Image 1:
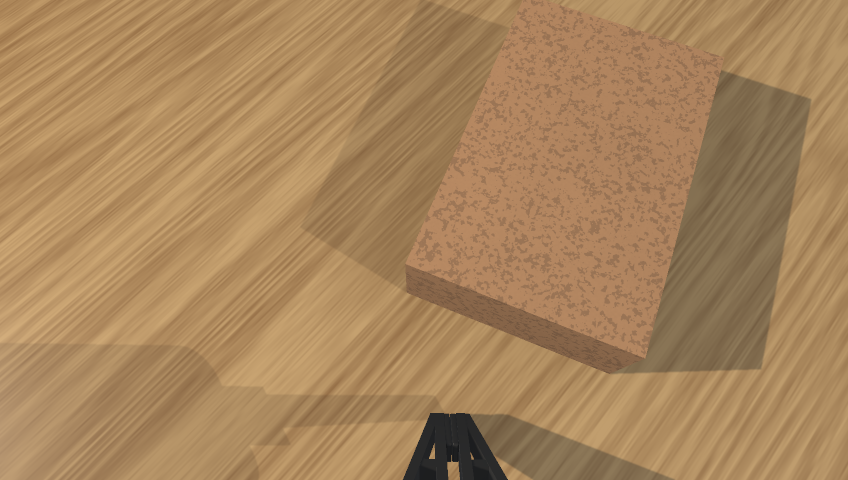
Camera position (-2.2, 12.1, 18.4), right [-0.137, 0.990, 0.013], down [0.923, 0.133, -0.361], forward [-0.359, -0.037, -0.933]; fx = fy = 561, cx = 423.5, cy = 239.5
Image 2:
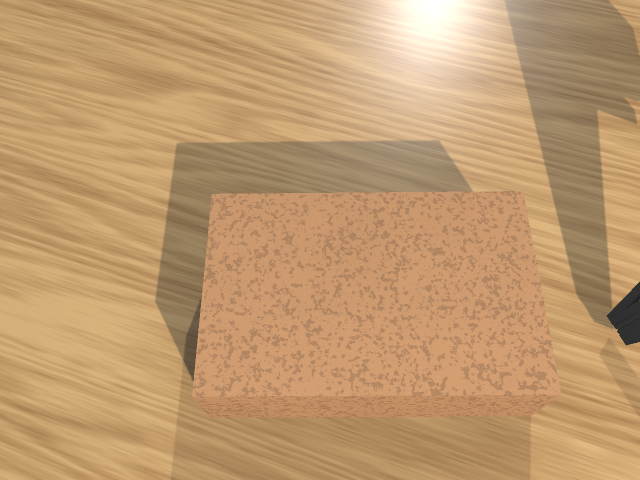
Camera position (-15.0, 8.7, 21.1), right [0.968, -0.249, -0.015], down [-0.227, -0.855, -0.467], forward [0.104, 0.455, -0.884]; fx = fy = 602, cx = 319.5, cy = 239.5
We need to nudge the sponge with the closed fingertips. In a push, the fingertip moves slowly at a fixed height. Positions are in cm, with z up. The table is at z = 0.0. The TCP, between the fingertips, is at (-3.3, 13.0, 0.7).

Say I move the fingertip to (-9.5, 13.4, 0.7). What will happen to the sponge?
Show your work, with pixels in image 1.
The push goes from (449, 421) to (483, 234).
In image 1, it goes mostly up.
The center of mass is at (565, 175). Projected to the push's height, it's at (559, 186).
The push's line passes left of the center of mass.
Pushing up, left of the center of mass, turns it clockwise.
Answer: It slides, and turns clockwise by about 10° (seen from above).

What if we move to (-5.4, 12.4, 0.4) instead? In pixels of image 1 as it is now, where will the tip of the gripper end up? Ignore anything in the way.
(439, 351)
